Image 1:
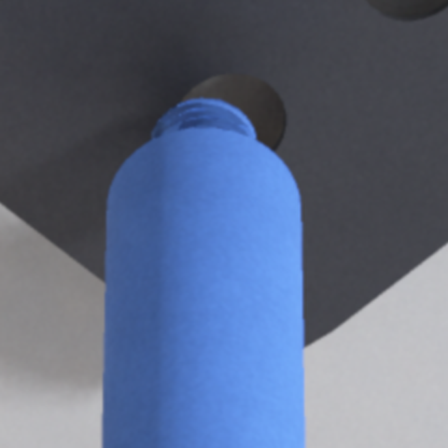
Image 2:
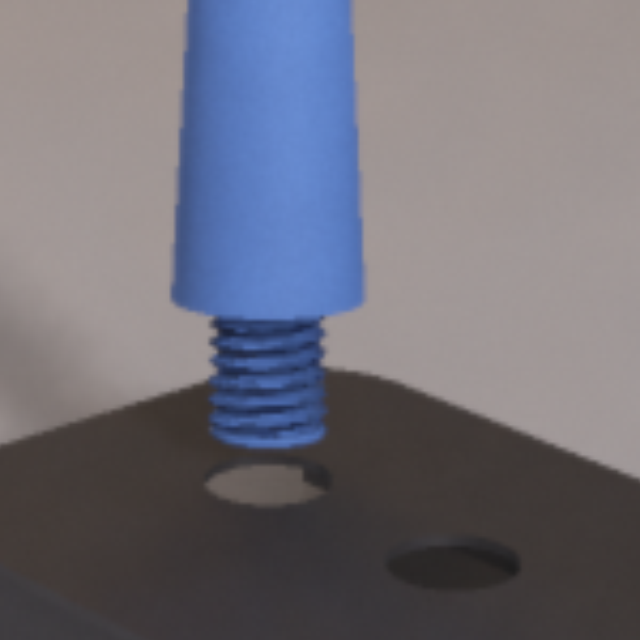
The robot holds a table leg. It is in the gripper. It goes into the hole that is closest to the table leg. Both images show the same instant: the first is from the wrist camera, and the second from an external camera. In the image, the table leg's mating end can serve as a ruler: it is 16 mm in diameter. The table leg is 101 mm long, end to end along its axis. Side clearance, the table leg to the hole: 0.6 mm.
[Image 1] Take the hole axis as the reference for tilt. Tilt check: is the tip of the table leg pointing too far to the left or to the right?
right
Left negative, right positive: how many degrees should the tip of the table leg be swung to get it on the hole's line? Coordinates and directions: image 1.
-8°
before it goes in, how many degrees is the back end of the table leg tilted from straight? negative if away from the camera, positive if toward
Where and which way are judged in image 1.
+2°
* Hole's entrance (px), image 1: x=229, y=126
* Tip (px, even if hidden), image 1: x=203, y=144
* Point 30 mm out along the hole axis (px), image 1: x=265, y=238
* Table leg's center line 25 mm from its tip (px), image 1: x=203, y=241
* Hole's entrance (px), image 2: x=268, y=479
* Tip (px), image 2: x=267, y=434
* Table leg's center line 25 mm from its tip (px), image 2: x=268, y=249
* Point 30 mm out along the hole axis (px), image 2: x=267, y=264
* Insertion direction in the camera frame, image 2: [0.00, 0.98, 0.21]
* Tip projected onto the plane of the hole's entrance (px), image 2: x=267, y=466
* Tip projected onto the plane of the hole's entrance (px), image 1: x=199, y=129
